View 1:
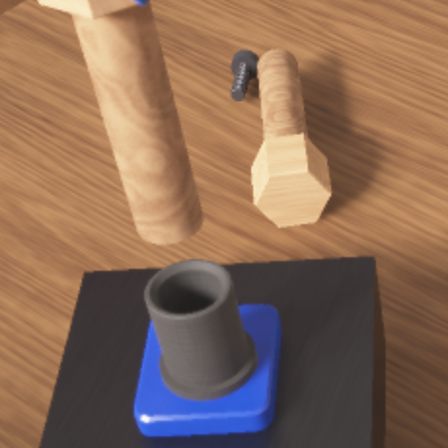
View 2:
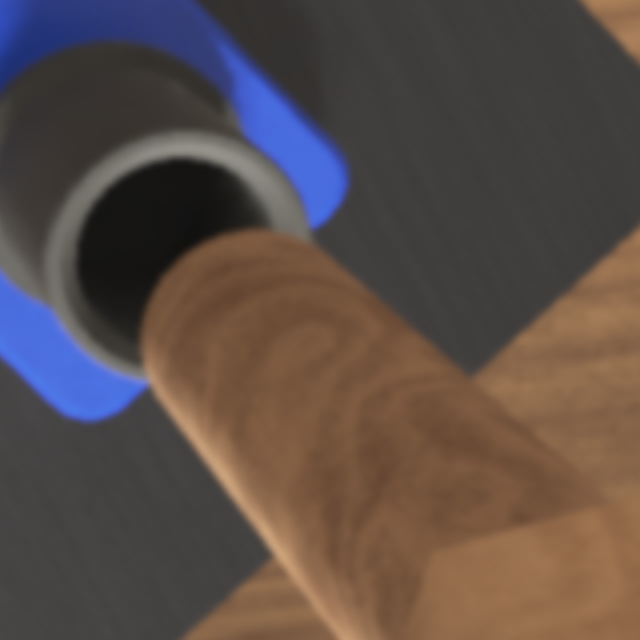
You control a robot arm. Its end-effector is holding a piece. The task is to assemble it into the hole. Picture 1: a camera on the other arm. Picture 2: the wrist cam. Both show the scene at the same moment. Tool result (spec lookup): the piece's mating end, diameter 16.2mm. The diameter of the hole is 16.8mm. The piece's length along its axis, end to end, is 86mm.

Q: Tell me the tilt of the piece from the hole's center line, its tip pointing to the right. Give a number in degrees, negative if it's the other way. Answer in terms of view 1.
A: 0
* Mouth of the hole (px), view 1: [188, 287]
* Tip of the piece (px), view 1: [170, 222]
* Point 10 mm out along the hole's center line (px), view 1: [180, 257]
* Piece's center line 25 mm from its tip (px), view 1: [147, 138]
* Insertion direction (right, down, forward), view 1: [0.05, 0.68, 0.73]
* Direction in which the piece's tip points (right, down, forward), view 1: [0.05, 0.68, 0.73]
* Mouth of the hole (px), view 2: [179, 258]
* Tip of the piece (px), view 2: [250, 335]
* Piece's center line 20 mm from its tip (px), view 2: [335, 426]
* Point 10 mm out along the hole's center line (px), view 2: [211, 292]
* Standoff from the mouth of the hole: 21.4 mm
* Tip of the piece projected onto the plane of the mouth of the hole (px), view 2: [178, 257]
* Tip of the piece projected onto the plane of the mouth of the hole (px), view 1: [188, 286]
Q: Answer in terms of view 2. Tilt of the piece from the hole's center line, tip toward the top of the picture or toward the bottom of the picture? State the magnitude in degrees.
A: 0°
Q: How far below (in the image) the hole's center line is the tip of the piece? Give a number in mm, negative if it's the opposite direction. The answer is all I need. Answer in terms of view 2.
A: -0.1
